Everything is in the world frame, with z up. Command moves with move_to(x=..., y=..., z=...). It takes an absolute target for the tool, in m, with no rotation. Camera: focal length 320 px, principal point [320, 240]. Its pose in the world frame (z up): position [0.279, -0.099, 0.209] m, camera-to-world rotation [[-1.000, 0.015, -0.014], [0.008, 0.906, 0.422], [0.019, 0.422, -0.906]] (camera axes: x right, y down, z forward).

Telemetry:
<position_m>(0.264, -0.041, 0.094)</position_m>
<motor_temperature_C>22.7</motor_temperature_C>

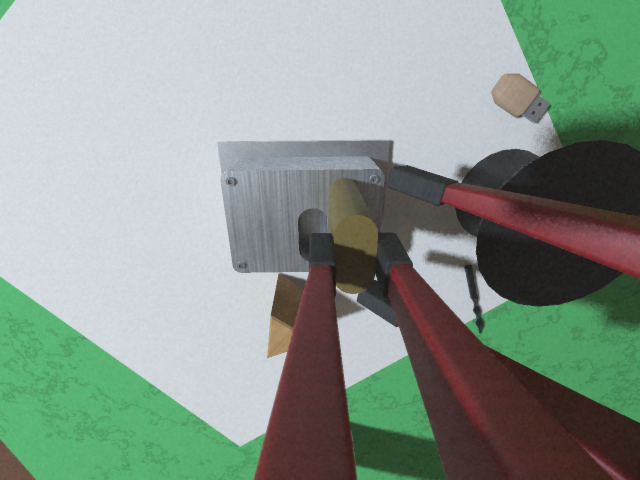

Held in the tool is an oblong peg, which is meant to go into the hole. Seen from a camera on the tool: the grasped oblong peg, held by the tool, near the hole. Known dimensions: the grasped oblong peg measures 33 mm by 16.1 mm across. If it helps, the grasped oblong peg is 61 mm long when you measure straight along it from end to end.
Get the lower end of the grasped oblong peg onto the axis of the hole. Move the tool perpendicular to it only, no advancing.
move_to(x=0.281, y=-0.024, z=0.094)

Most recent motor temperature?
22.7 C
